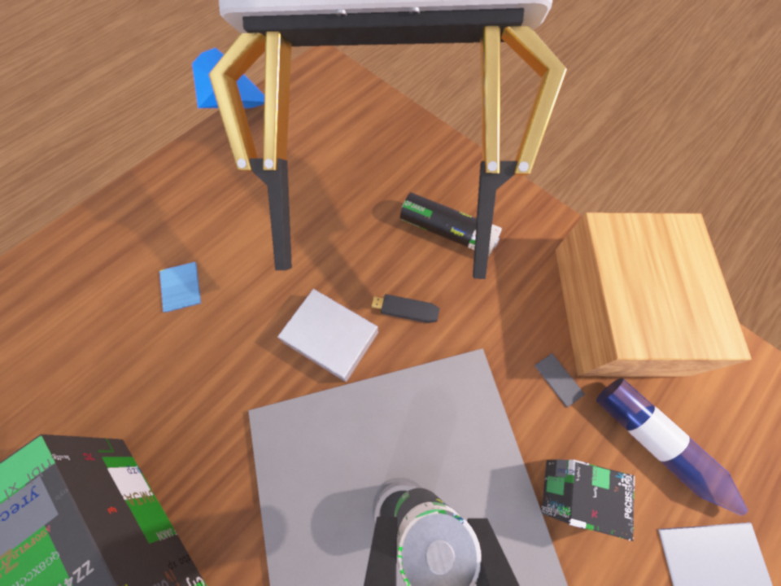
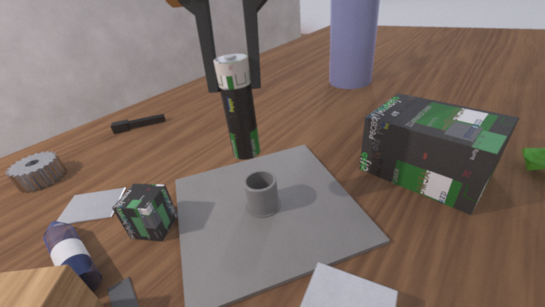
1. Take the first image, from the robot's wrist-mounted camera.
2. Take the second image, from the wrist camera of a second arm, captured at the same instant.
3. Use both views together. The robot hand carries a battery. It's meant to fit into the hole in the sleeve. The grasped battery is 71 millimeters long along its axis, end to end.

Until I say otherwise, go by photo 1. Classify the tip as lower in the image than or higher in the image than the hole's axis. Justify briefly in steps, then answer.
Tip at (419, 515), hole at (402, 517)
Gap along the axis ≈ 32.3 mm
Pushed straight in, it lands at (415, 506)
Its miss has a component of 10.8 px toward the top of the picture
Scale that way ≈ 2.3 px/mm
Offset = 10.8 / 2.3 = 4.7 mm
Answer: Higher

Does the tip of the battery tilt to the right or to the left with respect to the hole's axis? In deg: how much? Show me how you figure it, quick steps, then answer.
Tip at (419, 515)
50 mm back along its center line: (431, 539)
If it were straight, that would be at (431, 539)
The difference has a component of 0.1 px to the right
At about 3.34 px/mm, that's 0.1 / 3.34 = 0.0 mm
Its rear end leans asin(0.0 / 50) = 0° that way
Answer: 0 degrees
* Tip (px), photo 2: (247, 152)
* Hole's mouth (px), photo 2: (259, 180)
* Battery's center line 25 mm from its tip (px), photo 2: (241, 123)
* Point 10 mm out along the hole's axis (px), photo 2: (258, 170)
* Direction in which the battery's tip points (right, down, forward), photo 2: [0.10, 0.82, 0.57]
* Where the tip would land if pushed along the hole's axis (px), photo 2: (252, 184)

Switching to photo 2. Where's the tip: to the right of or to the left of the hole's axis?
Left

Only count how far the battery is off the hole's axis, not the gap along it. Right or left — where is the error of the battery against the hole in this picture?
Left

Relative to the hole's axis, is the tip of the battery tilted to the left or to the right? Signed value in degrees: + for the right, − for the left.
0
